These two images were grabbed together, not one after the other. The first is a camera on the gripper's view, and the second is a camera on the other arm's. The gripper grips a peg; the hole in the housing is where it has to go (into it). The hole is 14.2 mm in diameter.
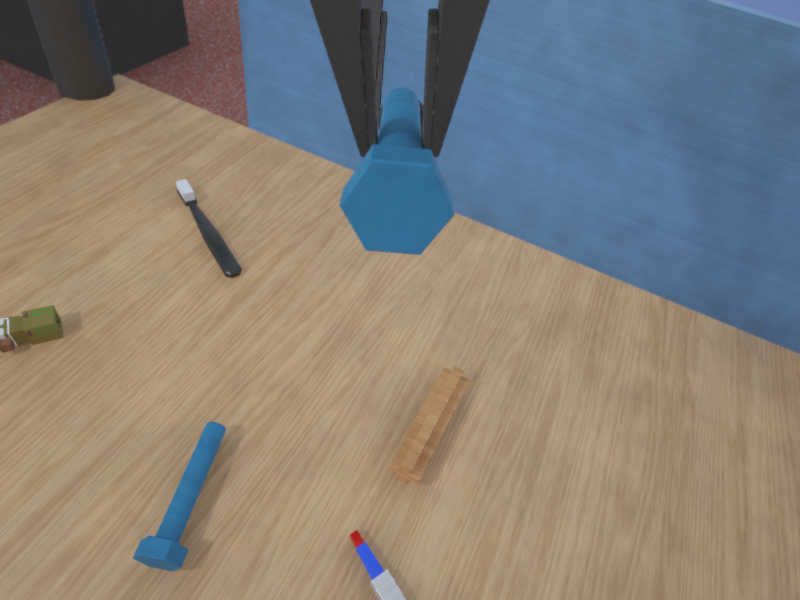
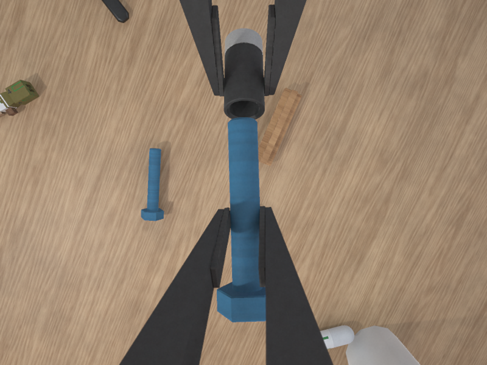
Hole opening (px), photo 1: (402, 120)
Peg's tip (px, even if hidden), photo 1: (401, 105)
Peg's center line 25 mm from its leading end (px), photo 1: (400, 128)
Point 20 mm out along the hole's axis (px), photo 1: (402, 119)
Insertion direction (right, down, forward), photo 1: [0.01, -0.32, 0.95]
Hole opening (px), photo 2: (244, 111)
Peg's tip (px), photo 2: (242, 120)
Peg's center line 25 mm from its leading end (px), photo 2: (244, 177)
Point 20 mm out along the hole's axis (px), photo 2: (244, 149)
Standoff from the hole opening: 8.1 mm
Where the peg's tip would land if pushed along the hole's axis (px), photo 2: (242, 104)
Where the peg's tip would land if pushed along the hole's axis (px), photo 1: (401, 106)

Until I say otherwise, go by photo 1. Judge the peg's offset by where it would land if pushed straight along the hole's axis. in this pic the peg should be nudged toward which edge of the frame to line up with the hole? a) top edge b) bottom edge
b

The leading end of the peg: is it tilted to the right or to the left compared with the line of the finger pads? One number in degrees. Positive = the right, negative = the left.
1

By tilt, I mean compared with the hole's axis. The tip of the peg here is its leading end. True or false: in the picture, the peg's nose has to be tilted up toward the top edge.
False

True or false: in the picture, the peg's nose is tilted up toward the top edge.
True

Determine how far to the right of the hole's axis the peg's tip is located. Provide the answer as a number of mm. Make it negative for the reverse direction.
-0.4

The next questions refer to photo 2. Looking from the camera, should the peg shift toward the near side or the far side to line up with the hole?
Far side

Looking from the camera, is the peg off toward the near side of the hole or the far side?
Near side
